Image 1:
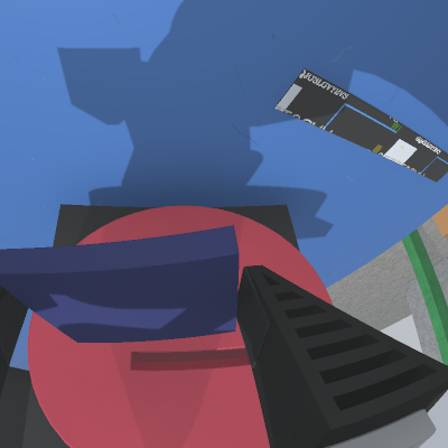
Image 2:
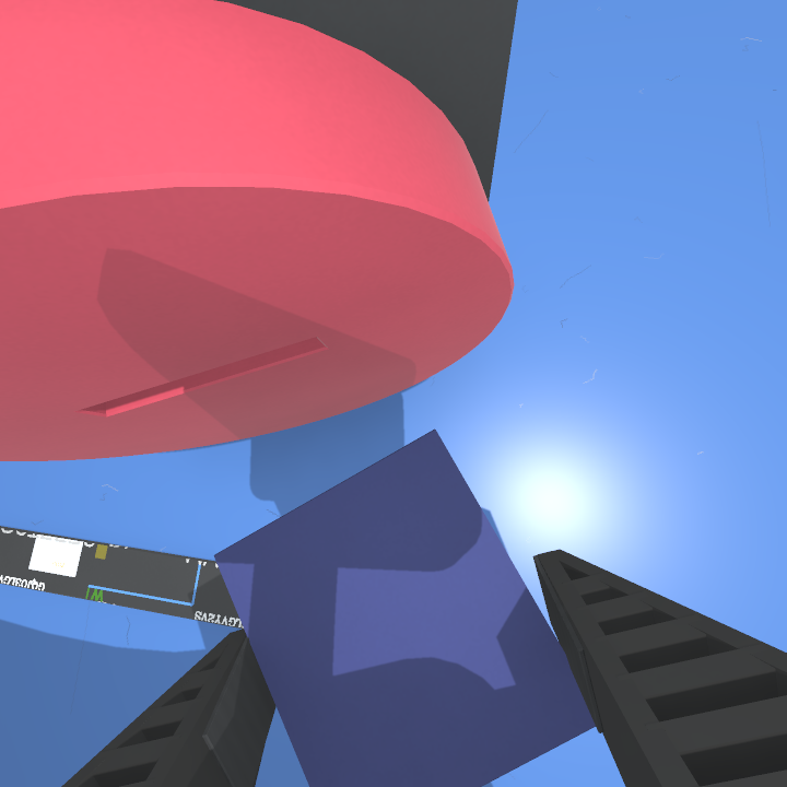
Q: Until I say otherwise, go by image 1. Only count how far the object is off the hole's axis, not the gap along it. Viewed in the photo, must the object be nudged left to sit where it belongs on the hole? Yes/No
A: No
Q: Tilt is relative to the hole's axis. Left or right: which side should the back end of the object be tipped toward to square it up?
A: Right
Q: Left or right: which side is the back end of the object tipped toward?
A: Left
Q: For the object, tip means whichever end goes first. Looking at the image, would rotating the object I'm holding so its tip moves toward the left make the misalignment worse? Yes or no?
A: No
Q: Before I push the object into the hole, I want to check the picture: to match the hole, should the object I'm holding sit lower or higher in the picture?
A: lower
